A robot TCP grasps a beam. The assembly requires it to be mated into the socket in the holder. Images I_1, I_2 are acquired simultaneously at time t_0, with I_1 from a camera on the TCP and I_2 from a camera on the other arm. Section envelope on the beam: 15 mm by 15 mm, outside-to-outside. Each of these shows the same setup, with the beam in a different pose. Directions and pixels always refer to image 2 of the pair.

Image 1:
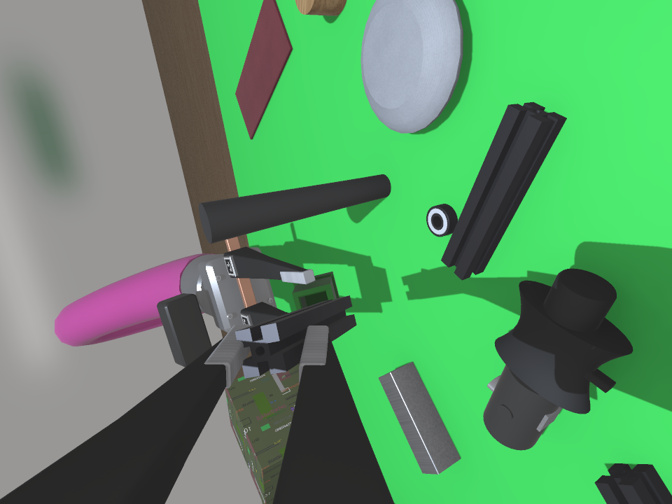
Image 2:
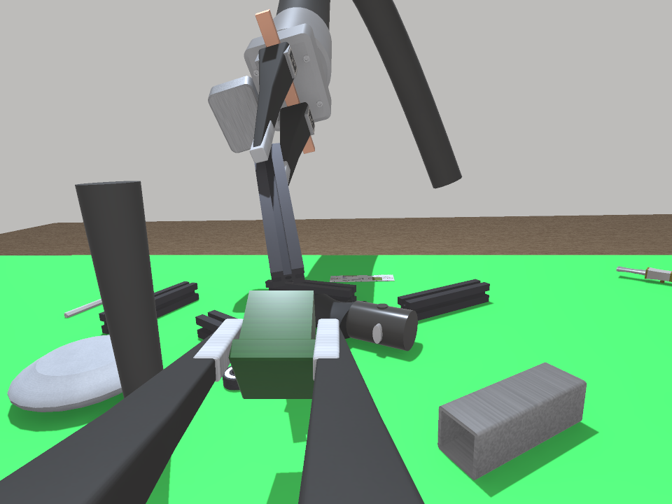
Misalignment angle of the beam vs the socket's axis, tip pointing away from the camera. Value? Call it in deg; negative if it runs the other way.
+15
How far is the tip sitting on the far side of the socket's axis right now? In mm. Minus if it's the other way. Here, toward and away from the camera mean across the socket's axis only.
+14.4
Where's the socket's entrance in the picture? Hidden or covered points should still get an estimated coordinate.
(284, 310)
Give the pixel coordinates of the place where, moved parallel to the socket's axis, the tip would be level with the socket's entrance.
(281, 332)

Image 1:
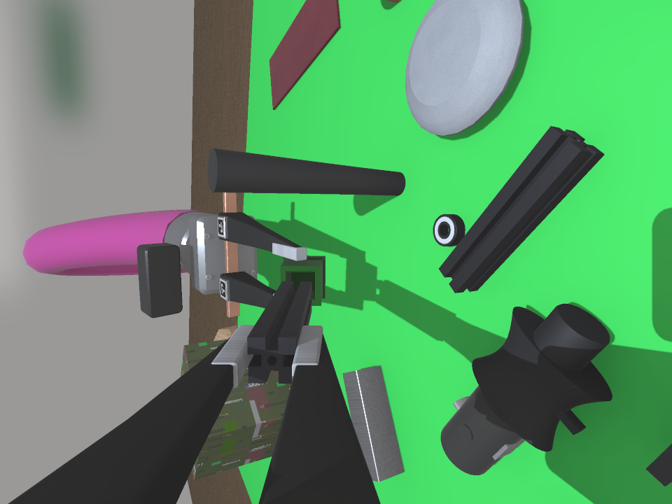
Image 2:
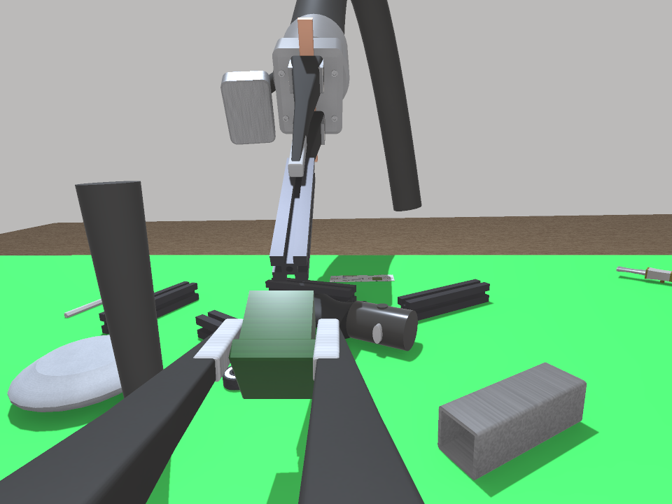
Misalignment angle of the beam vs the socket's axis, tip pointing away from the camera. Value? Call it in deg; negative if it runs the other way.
0
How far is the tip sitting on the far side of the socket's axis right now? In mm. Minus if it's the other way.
0.0
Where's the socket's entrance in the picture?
(284, 310)
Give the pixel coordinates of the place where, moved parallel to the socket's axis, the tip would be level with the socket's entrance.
(284, 310)
